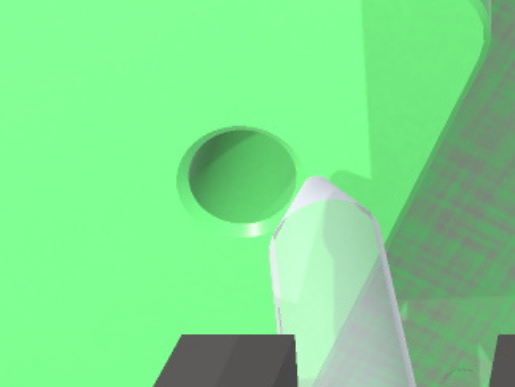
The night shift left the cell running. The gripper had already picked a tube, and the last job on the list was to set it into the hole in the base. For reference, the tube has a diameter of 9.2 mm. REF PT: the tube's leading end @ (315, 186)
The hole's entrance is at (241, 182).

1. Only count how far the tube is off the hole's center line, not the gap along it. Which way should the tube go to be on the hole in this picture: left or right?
left
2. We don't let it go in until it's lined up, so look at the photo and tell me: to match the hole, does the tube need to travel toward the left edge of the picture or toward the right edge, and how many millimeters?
Toward the left edge, 6.6 mm
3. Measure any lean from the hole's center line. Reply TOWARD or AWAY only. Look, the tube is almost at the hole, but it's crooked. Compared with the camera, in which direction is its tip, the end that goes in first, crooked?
TOWARD
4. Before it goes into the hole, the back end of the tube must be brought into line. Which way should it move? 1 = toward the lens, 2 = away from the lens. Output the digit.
1
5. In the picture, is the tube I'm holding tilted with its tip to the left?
Yes
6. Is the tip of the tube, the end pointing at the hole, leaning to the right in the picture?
No
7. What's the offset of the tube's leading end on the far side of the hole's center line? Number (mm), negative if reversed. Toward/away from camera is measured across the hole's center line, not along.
-7.3
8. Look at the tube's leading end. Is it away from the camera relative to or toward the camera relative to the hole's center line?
toward
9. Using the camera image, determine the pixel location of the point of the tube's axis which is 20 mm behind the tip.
(342, 342)
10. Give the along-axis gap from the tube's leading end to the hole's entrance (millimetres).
10.0 mm
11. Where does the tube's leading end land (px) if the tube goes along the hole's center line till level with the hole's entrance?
(328, 131)
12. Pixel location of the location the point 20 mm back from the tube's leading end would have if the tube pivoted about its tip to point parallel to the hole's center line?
(284, 327)
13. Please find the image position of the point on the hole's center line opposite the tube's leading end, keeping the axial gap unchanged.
(222, 241)
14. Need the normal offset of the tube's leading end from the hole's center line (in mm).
9.8 mm
